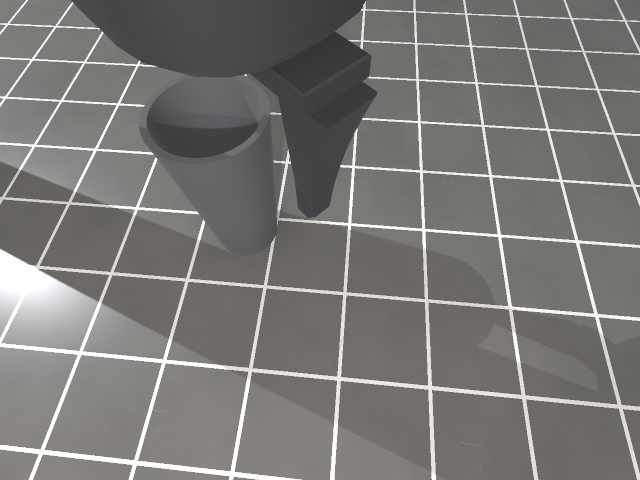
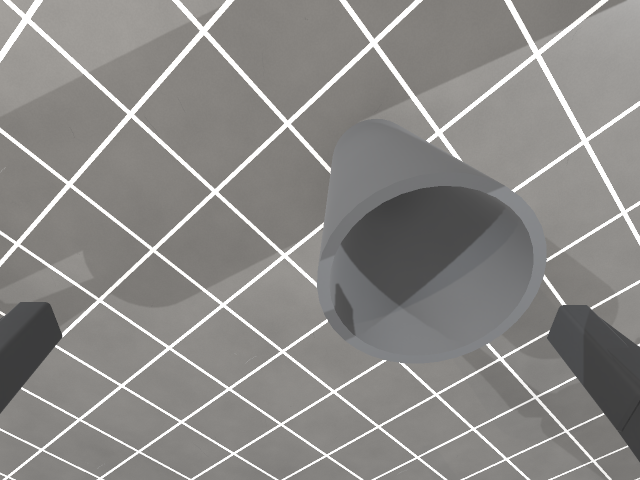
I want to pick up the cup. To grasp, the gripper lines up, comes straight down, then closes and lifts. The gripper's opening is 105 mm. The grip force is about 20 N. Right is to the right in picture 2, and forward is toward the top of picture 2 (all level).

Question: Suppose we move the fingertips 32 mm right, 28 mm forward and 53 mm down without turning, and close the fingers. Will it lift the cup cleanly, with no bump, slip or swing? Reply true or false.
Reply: false
